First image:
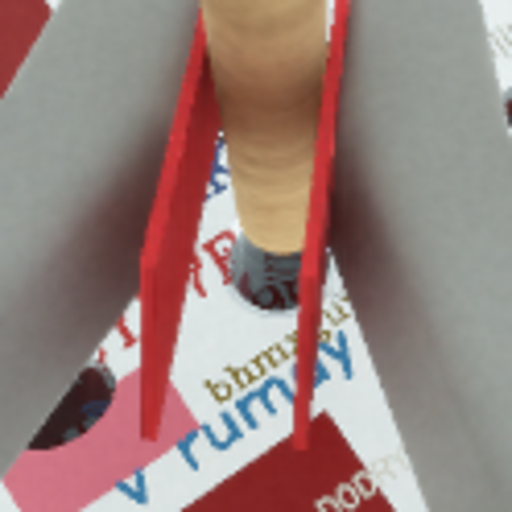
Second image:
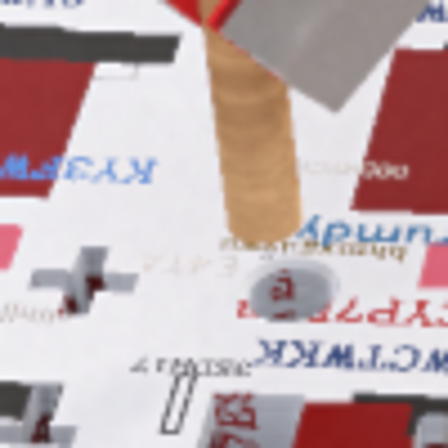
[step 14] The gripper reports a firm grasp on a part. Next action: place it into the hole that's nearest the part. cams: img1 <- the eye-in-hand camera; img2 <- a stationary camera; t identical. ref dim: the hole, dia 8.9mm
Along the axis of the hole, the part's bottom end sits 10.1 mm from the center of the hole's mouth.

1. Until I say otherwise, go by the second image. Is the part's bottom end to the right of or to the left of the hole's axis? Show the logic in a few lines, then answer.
Tip at (265, 220), hole at (289, 289)
Gap along the axis ≈ 10.1 mm
Pushed straight in, it lands at (274, 294)
Its miss has a component of 14.9 px left
Scale that way ≈ 9.63 px/mm
Offset = 14.9 / 9.63 = 1.5 mm
Final answer: left
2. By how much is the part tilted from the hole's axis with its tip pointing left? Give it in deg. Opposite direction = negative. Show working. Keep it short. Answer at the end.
Tip at (265, 220)
20 mm back along its center line: (247, 68)
If it were straight, that would be at (245, 68)
The difference has a component of 1.4 px right
At about 10.02 px/mm, that's 1.4 / 10.02 = 0.1 mm
Its top leans asin(0.1 / 20) = 0° that way
Final answer: 0
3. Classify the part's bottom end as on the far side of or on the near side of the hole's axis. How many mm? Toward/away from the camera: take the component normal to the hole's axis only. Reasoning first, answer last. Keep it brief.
The second image: tip at (265, 220), hole at (289, 289)
The first image: tip at (284, 207), hole at (279, 259)
Let g be the gap along the axis, d the offset away from the second image's camera, and s the offset to the right in the second image
s ≈ -1.6 mm
In the second image it looks 7.4 mm out along the axis: 0.77 g + 0.64 d = 7.4
In the first image it looks 4.2 mm out along the axis: 0.28 g - 0.69 d - 0.67 s = 4.2
Solving: g = 10.0 mm, d = -0.5 mm
Final answer: near side, 0.5 mm
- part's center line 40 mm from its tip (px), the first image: (266, 19)
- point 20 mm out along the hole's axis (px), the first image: (273, 187)
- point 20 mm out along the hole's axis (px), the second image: (270, 141)
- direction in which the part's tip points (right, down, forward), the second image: [-0.01, 0.79, 0.62]
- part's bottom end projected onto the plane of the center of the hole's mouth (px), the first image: (286, 242)
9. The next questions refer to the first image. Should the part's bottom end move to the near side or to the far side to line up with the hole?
near side
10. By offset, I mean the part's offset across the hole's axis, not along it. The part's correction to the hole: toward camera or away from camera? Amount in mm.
Toward camera, 1.4 mm.
